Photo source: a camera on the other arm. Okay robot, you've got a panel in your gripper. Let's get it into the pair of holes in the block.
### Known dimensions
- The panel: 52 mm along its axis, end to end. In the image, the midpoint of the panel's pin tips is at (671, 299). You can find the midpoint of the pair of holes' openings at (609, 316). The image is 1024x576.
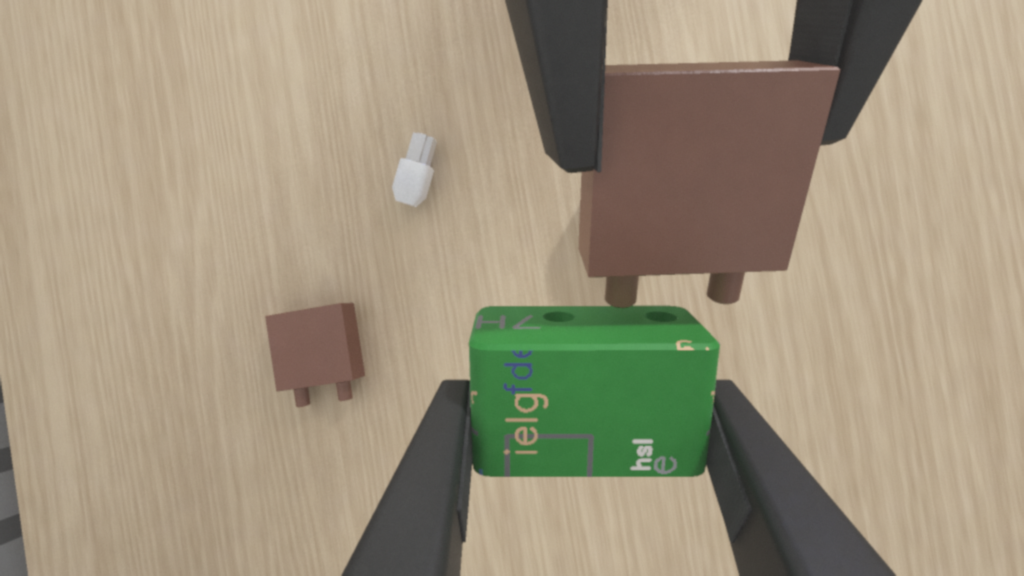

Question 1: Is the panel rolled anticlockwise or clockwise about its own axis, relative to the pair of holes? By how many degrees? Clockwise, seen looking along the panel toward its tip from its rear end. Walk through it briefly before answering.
Across its tip, its midline runs from (605, 302) to (737, 297)
Matched to the pair of holes, that would run from (604, 300) to (738, 298)
So it's rolled about 2° anticlockwise
Final answer: anticlockwise, 2 deg

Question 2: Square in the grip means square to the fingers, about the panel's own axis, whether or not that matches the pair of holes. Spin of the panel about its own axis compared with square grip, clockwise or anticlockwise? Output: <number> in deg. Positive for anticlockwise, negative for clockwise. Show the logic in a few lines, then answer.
Across its tip, its midline runs from (605, 302) to (737, 297)
Square in the fingers, that would run from (608, 308) to (731, 291)
So it's rolled about 10° clockwise
Final answer: -10

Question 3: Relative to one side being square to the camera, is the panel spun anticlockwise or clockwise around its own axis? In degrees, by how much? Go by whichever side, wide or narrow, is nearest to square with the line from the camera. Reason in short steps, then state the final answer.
Across its tip, its midline runs from (605, 302) to (737, 297)
Square to the camera, that would run from (605, 290) to (742, 309)
So it's rolled about 21° anticlockwise
Final answer: anticlockwise, 21 deg

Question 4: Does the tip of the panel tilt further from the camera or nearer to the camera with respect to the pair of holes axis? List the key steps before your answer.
If it were straight, the panel would be seen about 74° from end-on
It's seen about 61° from end-on
Its rear end leans 74 - 61 = 13° nearer to the camera, so its tip points further from the camera
Final answer: further

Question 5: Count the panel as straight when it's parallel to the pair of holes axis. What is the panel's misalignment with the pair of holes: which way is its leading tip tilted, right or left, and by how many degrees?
Left, 2 degrees

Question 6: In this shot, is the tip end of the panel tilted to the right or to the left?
It's tilted to the left.

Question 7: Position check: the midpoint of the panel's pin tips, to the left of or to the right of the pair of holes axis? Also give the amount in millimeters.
right, 14.4 mm

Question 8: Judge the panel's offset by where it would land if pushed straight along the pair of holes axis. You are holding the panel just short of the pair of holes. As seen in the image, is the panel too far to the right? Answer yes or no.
Yes

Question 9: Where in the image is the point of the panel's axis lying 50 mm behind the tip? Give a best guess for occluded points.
(703, 77)

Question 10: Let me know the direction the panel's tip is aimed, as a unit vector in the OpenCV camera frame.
[0.02, 0.87, 0.49]

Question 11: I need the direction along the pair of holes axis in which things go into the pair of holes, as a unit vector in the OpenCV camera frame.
[0.00, 0.96, 0.29]

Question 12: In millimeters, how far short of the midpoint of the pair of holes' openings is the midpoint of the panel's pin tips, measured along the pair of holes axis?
4.4 mm

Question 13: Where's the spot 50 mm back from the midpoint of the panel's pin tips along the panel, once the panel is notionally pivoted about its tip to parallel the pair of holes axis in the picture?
(690, 77)

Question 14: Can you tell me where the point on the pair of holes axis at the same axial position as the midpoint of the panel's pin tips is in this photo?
(610, 299)

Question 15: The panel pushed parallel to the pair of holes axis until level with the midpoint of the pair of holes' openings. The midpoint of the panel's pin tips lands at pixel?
(669, 316)
